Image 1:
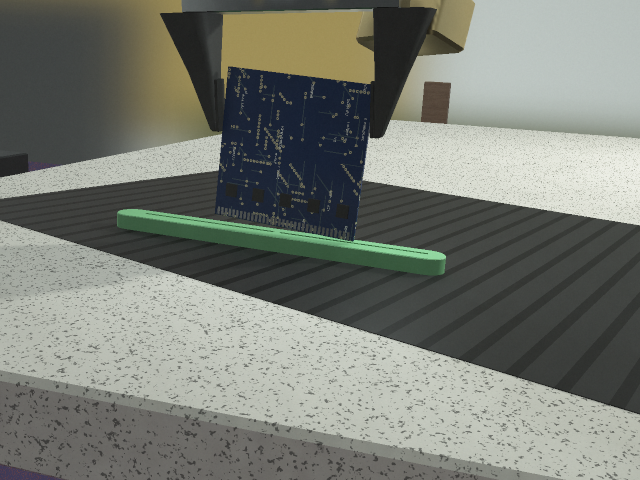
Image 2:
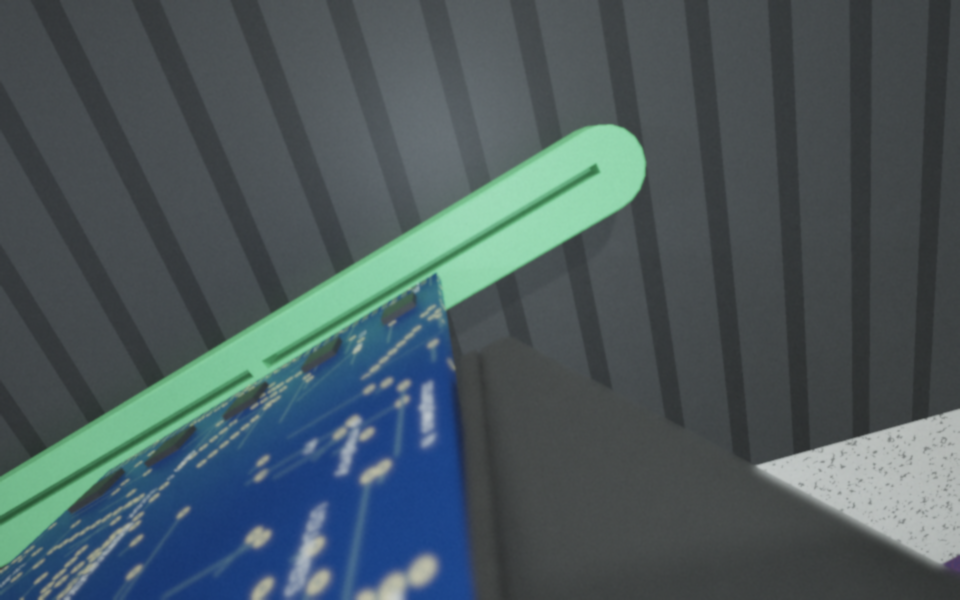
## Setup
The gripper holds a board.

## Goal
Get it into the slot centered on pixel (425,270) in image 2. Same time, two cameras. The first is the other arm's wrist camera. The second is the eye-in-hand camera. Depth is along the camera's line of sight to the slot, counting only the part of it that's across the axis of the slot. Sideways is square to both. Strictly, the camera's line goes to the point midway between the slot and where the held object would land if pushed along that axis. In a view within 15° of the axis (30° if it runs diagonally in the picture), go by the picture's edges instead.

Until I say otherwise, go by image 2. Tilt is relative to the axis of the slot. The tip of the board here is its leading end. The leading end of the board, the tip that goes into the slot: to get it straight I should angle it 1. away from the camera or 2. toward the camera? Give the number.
2

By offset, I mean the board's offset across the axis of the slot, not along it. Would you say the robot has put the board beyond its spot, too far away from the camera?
Yes

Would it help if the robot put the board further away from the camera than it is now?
No

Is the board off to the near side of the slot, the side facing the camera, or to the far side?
far

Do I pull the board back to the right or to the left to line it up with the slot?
right

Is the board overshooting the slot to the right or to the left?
left
